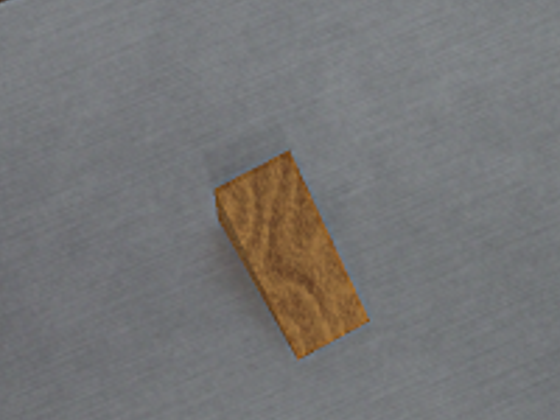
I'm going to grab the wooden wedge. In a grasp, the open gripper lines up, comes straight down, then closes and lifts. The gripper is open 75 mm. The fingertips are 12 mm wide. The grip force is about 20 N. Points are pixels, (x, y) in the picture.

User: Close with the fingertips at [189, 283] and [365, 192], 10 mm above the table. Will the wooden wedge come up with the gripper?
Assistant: Yes.
